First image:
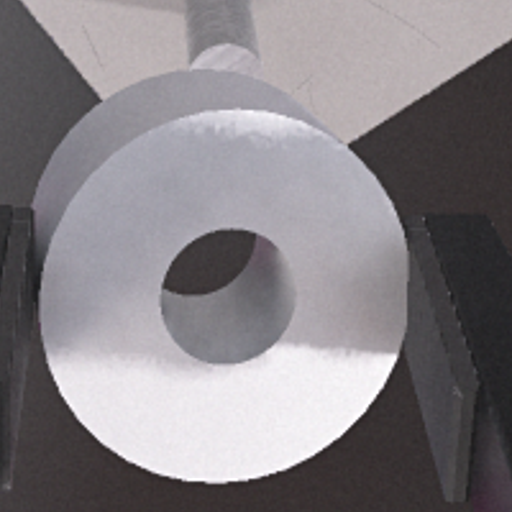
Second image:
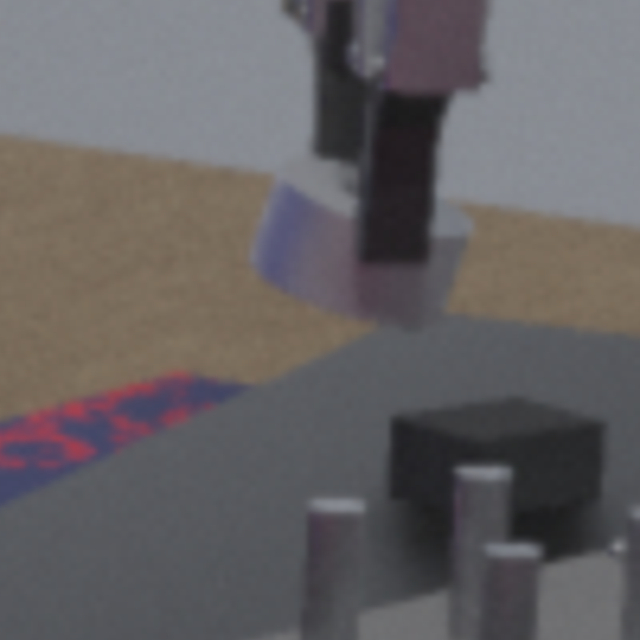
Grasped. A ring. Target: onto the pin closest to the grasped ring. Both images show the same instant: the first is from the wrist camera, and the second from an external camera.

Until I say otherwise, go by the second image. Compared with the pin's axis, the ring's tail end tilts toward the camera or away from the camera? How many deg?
Toward, 6 deg

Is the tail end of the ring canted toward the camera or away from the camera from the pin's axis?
Toward

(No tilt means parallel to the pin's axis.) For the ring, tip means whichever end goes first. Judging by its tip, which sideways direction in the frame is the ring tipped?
Left

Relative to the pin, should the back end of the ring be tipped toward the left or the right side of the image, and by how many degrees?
Toward the left side, 14 degrees

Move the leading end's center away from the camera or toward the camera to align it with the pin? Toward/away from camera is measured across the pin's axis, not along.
Toward

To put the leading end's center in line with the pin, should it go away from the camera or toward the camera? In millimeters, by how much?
Toward, 4.5 mm
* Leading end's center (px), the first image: [195, 235]
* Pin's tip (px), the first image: [226, 78]
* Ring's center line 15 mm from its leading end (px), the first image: [228, 295]
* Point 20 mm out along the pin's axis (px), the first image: [236, 165]
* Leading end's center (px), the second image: [346, 287]
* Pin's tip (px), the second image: [337, 505]
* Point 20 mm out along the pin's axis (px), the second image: [346, 378]
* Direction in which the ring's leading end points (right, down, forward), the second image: [-0.32, 0.95, 0.08]
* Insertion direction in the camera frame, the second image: [-0.07, 1.00, 0.00]
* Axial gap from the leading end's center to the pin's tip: 33.4 mm
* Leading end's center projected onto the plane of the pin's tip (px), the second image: [332, 498]
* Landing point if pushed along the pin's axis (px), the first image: [187, 78]

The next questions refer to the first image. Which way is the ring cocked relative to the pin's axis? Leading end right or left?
Left

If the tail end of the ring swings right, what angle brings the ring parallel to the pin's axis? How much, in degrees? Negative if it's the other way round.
-10

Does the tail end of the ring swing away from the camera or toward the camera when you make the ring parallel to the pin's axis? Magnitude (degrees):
Away, 12 deg

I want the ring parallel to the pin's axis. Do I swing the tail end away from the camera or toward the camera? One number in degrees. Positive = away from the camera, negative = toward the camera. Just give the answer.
12
